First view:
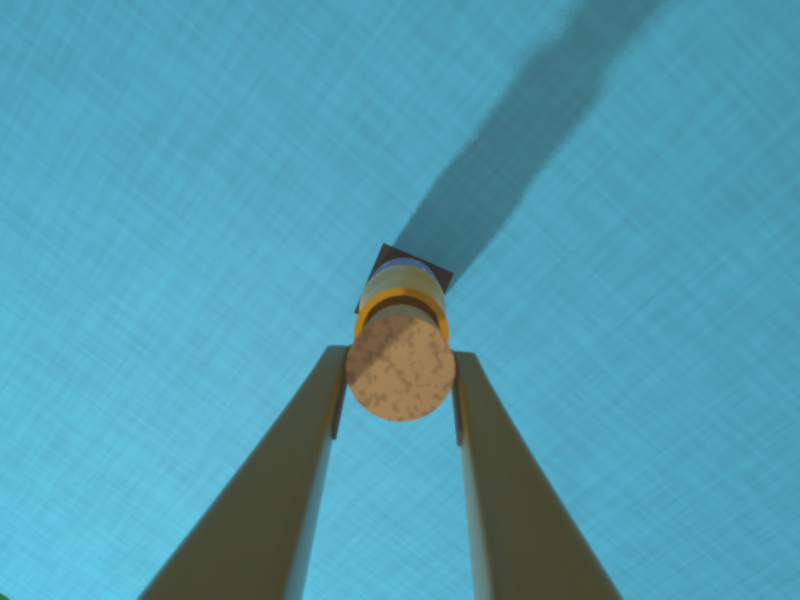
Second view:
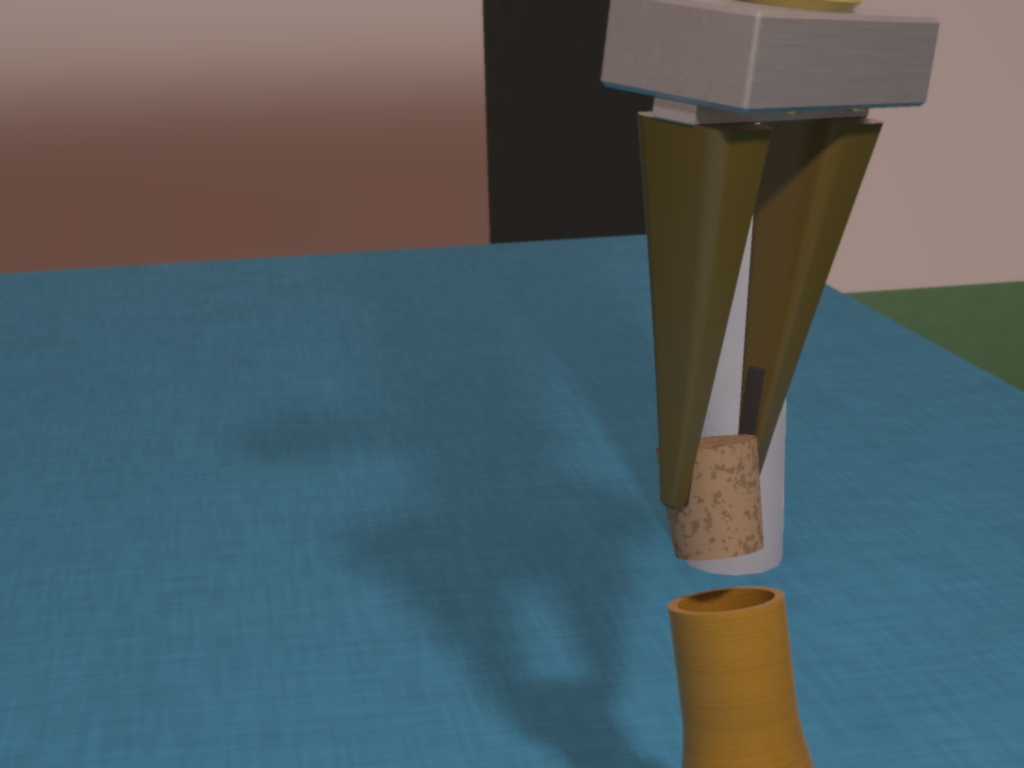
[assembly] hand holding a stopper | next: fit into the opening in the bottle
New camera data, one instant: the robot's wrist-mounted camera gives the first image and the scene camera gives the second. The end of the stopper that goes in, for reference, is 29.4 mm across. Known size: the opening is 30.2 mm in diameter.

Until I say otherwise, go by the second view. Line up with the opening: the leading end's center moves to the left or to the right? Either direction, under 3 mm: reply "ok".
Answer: ok
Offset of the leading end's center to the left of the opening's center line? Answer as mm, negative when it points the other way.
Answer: 0.1
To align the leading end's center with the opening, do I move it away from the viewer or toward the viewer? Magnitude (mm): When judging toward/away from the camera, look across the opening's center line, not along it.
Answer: toward, 0.1 mm
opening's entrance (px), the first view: [401, 334]
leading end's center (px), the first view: [401, 343]
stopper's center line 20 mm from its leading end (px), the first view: [400, 357]
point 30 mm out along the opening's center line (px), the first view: [400, 354]
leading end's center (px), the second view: [719, 550]
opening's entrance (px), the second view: [725, 599]
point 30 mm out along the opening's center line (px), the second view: [714, 504]
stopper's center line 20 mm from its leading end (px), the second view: [711, 486]
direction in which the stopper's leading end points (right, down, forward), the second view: [0.13, 0.99, 0.07]
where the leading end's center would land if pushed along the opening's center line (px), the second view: [725, 599]
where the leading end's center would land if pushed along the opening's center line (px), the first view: [401, 334]
